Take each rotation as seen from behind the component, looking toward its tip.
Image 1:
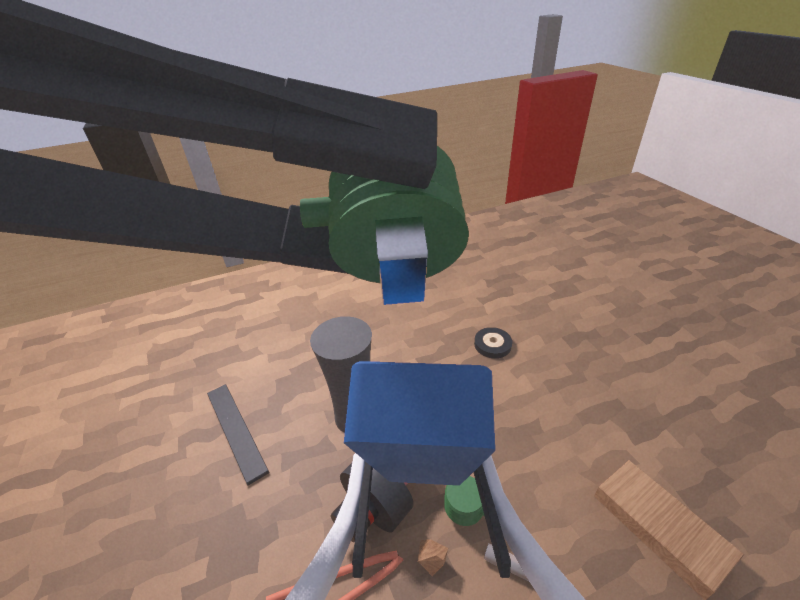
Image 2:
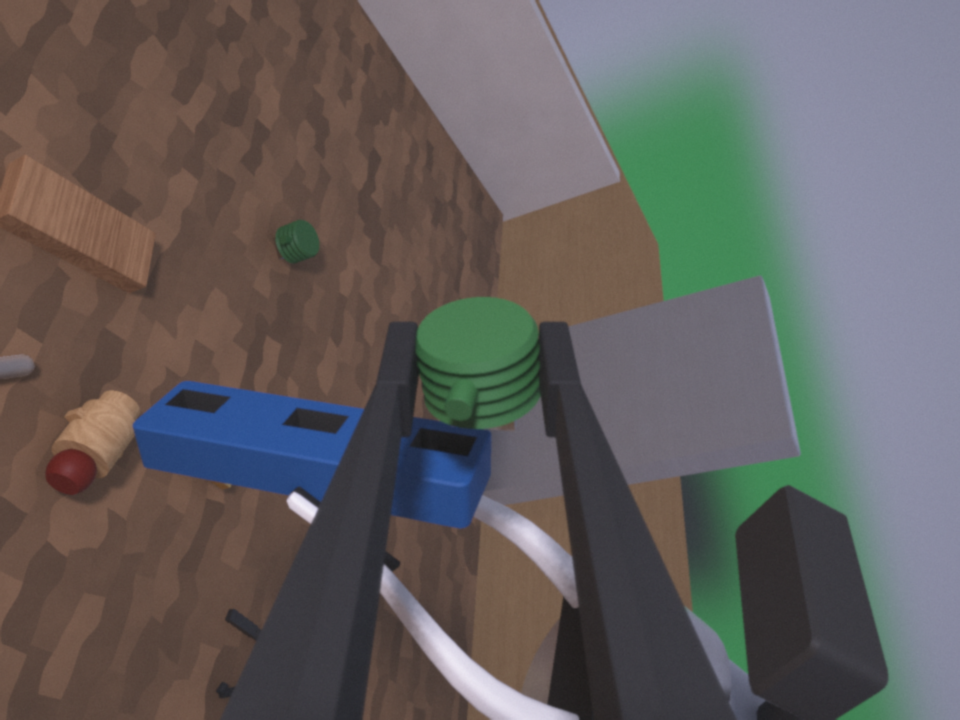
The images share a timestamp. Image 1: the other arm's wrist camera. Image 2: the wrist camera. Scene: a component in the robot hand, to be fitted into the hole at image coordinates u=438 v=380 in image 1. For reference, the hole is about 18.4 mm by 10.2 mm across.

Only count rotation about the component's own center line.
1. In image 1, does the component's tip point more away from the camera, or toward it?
Toward
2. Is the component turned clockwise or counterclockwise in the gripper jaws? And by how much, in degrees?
13° clockwise
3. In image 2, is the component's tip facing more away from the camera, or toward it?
Away
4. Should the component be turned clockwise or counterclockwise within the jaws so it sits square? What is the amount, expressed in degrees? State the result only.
13° counterclockwise
